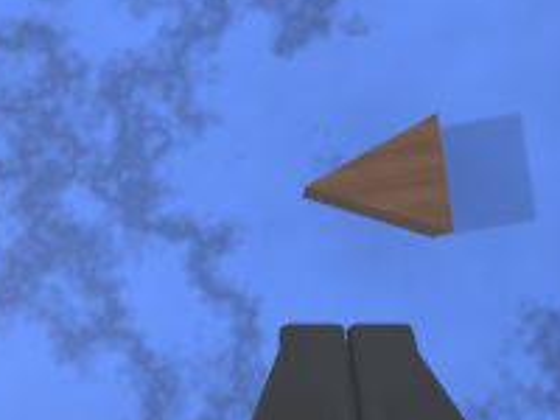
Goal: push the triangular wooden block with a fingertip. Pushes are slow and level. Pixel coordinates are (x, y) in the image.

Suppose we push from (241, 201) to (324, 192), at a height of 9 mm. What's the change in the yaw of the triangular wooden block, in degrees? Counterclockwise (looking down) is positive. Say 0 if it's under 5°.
0
